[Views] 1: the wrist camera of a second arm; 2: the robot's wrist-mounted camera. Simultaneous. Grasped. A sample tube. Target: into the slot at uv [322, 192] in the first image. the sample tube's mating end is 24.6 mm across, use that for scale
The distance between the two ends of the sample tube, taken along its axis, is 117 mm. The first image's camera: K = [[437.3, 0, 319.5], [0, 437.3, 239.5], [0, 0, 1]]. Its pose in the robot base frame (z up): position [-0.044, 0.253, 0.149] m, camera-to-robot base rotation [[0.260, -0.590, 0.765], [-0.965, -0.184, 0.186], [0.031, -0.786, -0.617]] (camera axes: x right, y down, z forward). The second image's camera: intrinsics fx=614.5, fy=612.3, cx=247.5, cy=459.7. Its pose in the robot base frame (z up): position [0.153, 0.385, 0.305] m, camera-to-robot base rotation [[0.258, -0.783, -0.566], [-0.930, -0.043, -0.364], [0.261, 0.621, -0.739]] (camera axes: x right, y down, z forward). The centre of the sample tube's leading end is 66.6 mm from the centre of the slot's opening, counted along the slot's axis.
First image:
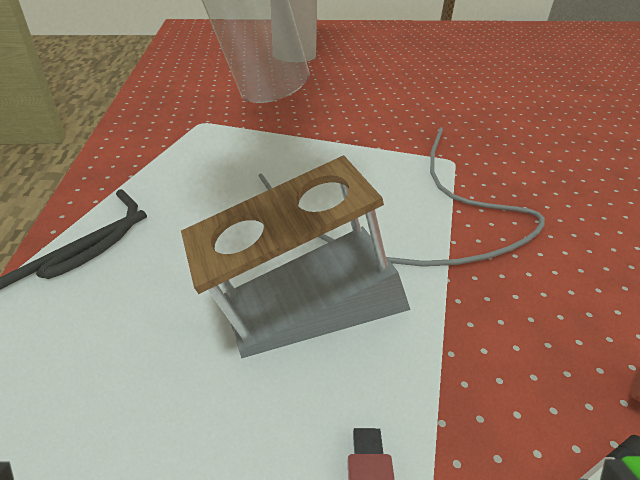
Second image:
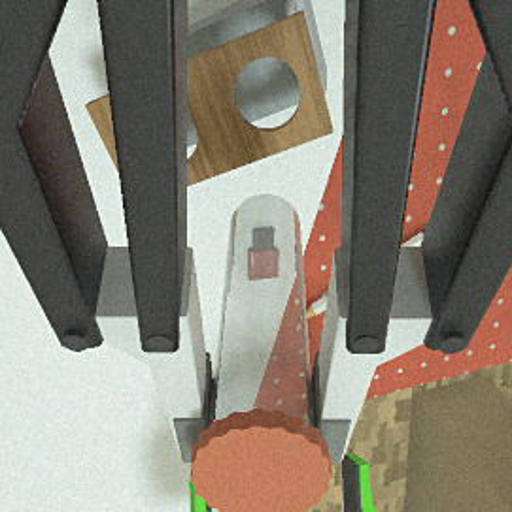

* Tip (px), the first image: (275, 85)
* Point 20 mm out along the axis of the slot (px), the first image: (311, 159)
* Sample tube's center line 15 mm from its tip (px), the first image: (260, 41)
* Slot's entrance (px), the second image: (267, 96)
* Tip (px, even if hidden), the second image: (265, 228)
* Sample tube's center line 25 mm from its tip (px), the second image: (264, 264)
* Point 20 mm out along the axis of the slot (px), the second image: (267, 112)
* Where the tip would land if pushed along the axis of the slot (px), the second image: (266, 155)
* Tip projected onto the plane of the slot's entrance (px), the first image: (324, 224)
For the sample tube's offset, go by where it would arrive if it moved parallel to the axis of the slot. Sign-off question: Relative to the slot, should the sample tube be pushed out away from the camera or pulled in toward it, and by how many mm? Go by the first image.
Out away from the camera, 22.3 mm
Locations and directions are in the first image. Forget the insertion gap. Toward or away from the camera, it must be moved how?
Away from the camera
